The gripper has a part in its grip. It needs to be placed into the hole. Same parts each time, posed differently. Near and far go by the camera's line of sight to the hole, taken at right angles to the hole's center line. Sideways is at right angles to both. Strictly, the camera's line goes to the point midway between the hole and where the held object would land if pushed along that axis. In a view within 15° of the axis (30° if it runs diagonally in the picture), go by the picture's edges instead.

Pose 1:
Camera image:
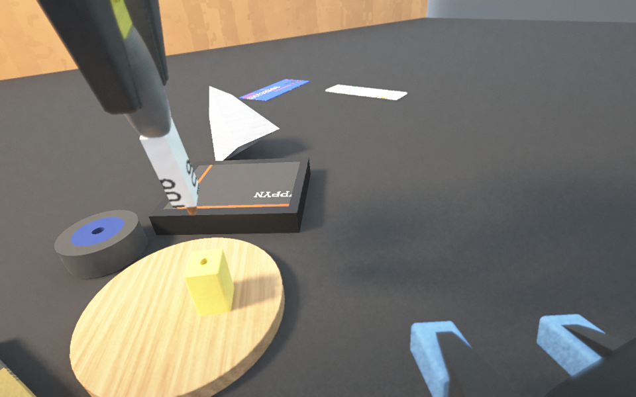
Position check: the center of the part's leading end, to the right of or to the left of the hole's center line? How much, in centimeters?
0.18 cm right

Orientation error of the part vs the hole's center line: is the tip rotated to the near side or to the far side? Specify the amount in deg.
21 degrees to the far side

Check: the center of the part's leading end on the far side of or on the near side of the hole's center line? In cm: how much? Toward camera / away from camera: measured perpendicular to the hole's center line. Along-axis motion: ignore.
0.10 cm to the far side
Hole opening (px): (204, 261)

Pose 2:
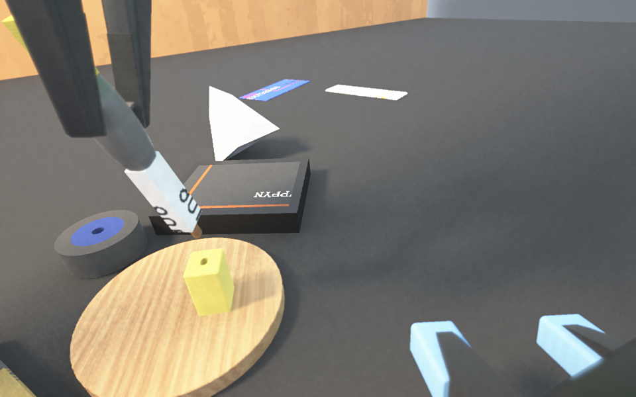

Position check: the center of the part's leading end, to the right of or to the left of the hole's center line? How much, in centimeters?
0.10 cm right

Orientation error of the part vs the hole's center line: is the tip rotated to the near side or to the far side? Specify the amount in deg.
15 degrees to the far side

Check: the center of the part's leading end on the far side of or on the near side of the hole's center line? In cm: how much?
0.16 cm to the far side
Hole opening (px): (204, 261)

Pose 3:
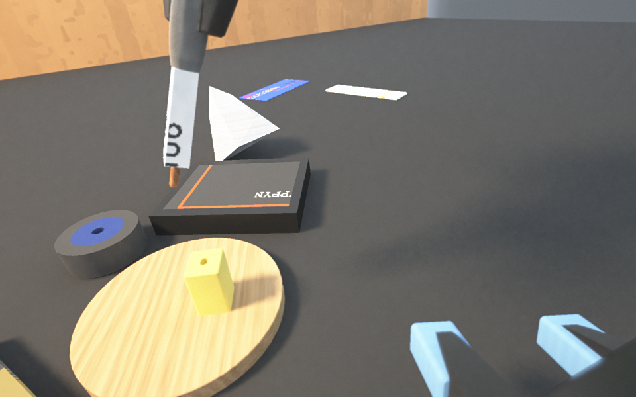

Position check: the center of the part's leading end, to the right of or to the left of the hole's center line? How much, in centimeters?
0.12 cm left

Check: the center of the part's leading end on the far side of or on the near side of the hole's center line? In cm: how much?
0.25 cm to the far side
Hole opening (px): (204, 261)
